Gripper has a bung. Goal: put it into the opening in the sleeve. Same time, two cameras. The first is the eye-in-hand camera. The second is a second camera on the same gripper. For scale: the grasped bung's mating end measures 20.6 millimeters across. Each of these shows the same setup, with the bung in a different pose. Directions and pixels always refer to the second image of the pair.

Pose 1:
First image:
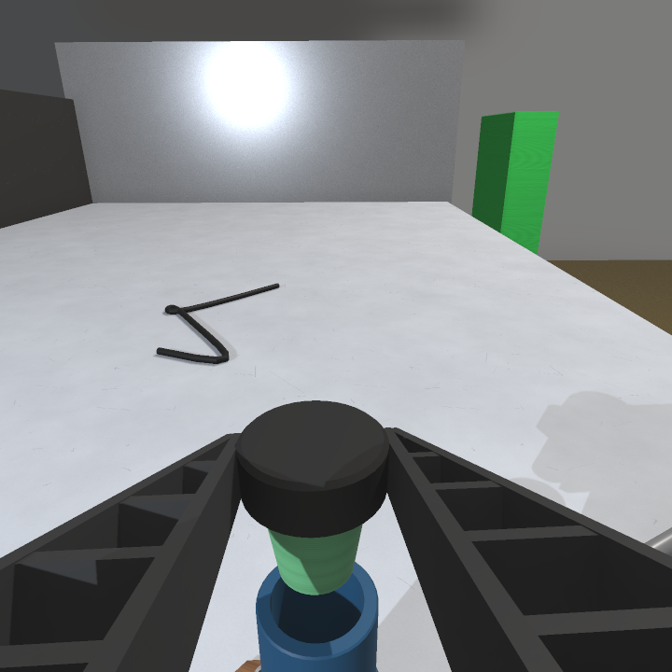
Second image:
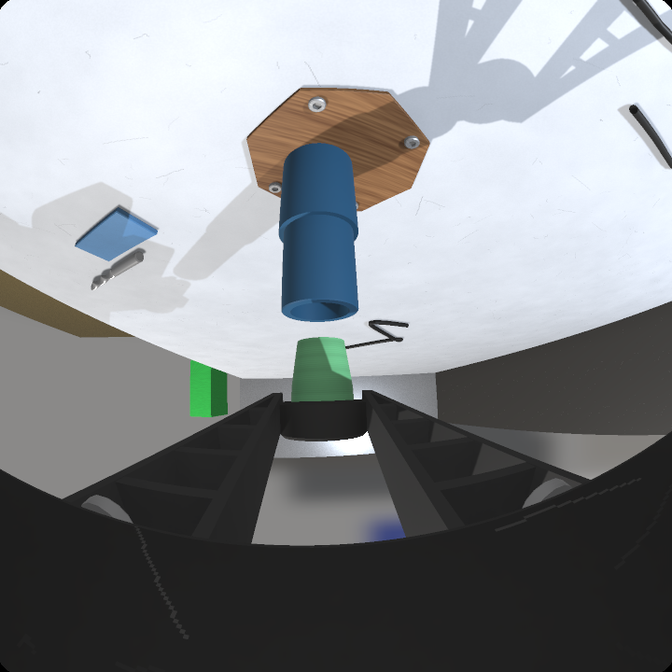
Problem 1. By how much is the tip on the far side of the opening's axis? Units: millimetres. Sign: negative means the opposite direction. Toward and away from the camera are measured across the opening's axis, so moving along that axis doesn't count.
0.0
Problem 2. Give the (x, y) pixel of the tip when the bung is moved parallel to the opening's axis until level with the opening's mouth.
(320, 312)
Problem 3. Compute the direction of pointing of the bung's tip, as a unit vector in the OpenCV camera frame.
[-0.04, -0.98, 0.21]

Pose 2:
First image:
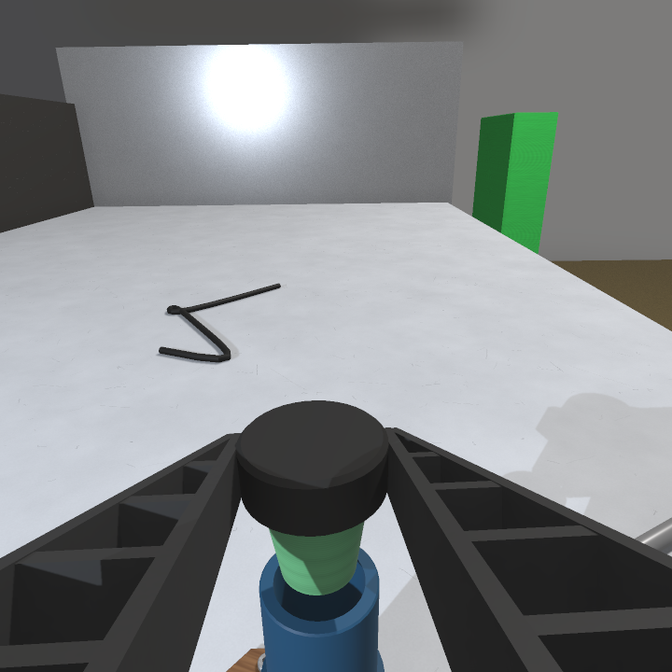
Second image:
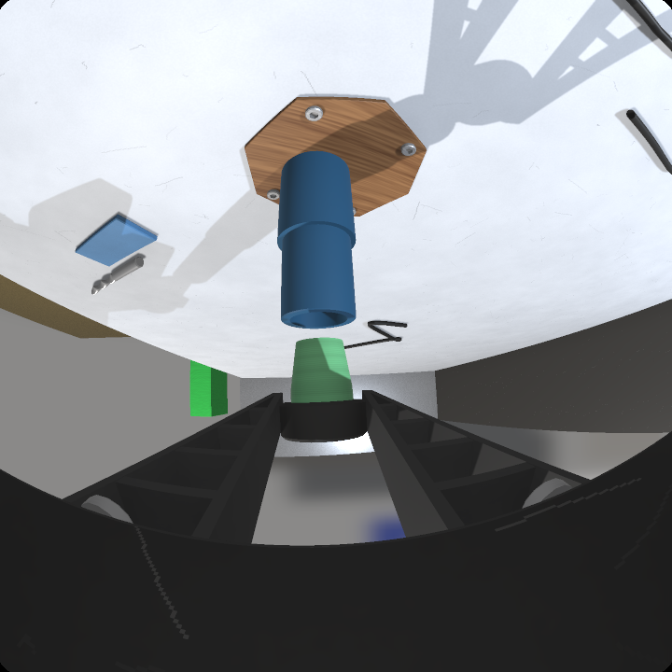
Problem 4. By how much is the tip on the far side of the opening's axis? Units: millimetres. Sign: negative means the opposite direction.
-3.6
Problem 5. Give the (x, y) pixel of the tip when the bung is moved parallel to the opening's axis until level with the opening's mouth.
(318, 317)
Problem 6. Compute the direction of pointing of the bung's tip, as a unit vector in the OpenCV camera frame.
[-0.06, -0.98, 0.20]
